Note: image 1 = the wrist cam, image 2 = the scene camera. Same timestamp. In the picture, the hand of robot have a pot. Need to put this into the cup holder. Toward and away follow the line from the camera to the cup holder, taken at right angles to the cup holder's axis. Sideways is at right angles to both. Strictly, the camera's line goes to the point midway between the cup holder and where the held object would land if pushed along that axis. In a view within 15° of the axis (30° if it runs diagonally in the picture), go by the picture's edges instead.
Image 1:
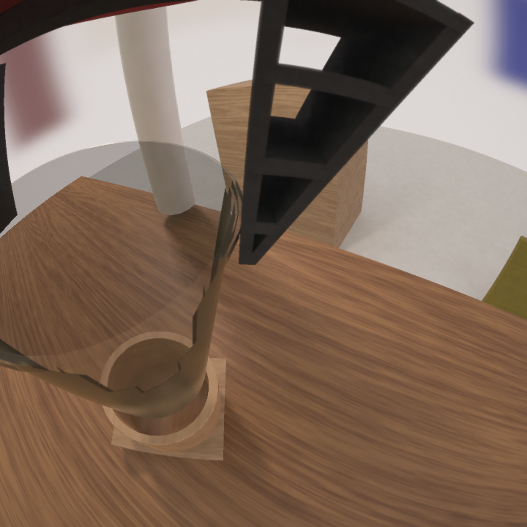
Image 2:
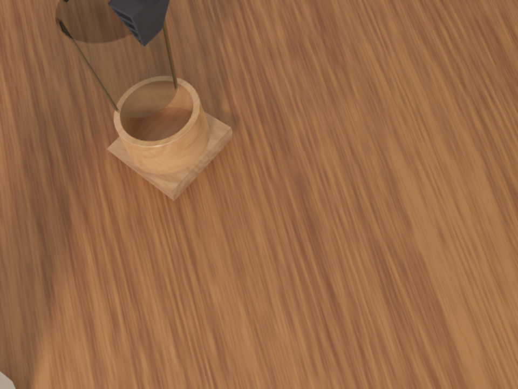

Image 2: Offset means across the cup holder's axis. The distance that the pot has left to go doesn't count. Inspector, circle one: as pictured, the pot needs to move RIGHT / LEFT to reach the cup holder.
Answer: Right
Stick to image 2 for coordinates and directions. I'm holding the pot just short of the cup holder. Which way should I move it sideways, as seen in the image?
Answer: Right.
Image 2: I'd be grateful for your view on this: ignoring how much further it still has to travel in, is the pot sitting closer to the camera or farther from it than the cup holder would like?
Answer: farther
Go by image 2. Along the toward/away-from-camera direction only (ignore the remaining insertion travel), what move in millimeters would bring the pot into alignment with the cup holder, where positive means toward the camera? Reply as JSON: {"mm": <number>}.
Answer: {"mm": 2.2}
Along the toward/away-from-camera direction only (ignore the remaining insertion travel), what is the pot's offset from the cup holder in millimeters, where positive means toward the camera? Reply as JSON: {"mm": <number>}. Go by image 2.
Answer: {"mm": -2.2}
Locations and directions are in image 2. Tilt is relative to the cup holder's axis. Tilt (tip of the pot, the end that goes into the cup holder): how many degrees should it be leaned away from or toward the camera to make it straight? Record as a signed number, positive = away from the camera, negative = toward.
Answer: 3°
